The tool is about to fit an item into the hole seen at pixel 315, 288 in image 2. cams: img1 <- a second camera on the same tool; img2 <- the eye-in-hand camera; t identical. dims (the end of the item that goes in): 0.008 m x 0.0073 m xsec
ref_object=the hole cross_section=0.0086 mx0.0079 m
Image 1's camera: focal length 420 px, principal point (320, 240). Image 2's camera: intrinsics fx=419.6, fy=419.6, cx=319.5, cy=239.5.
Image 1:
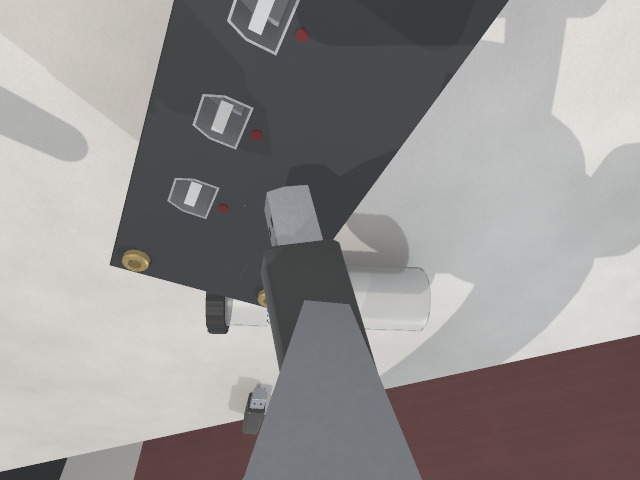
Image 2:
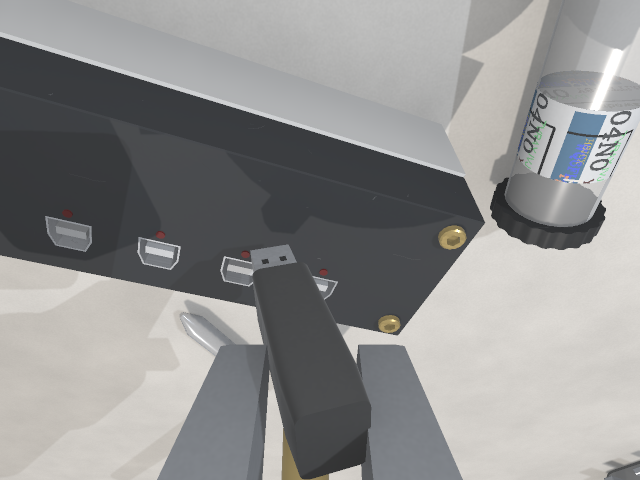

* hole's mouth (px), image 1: (192, 196)
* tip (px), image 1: (284, 198)
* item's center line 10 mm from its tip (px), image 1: (296, 246)
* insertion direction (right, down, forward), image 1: [-0.03, -0.70, 0.71]
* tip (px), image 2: (270, 262)
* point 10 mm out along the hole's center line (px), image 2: (314, 320)
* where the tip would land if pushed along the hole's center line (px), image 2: (274, 234)
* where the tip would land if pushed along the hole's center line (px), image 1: (286, 170)
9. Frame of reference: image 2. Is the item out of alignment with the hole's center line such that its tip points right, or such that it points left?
left
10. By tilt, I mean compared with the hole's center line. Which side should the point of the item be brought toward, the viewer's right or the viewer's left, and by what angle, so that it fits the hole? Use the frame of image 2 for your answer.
The viewer's right, 14.2°
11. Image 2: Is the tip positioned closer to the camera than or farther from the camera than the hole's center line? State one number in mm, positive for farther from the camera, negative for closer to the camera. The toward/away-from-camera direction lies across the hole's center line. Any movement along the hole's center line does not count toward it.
-18.0
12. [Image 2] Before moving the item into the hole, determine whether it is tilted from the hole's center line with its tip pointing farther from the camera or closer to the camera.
farther
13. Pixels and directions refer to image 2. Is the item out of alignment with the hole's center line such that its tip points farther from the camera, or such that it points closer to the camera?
farther
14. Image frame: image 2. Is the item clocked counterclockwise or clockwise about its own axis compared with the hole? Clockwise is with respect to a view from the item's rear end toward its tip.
counterclockwise
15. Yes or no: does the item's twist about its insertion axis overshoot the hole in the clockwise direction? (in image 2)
No
